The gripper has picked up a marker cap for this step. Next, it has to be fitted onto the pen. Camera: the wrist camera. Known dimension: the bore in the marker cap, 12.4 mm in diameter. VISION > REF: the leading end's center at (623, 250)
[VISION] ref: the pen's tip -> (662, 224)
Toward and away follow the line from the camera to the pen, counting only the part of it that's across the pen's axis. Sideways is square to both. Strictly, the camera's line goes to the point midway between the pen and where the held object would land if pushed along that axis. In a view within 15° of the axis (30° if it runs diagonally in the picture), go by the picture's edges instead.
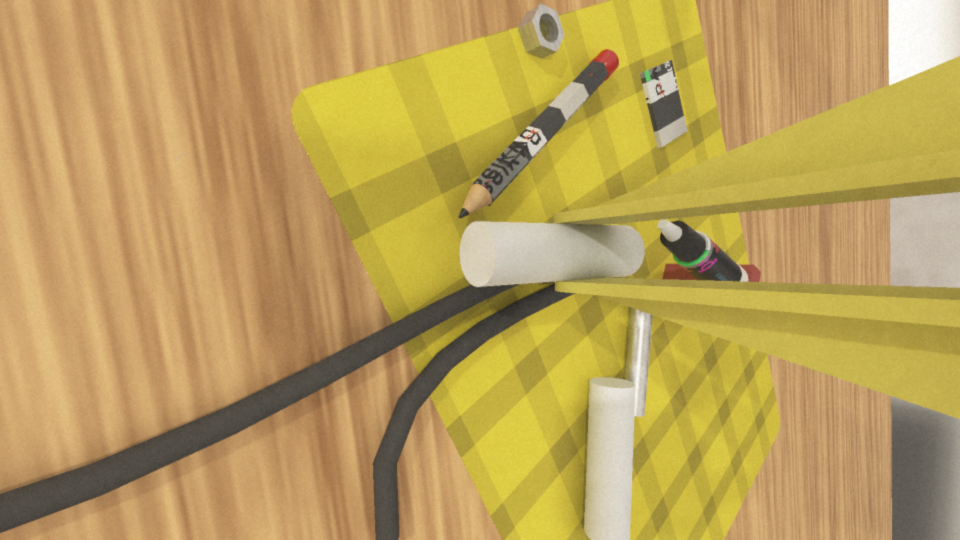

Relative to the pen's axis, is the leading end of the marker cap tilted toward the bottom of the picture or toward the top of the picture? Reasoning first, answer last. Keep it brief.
Leading end at (623, 250)
50 mm back along its center line: (495, 253)
If it were straight, that would be at (515, 173)
The difference has a component of 73.1 px toward the bottom of the picture
At about 3.95 px/mm, that's 73.1 / 3.95 = 18.5 mm
Its rear end leans asin(18.5 / 50) = 22° that way, so its leading end points toward the top of the picture
Answer: up

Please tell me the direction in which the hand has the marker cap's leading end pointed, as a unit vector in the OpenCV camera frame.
[0.83, -0.04, 0.56]

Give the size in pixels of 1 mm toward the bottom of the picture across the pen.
3.2

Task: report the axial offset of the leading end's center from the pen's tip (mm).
9.4

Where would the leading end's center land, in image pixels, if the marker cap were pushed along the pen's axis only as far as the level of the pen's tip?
(638, 262)

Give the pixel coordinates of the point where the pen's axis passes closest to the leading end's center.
(647, 211)
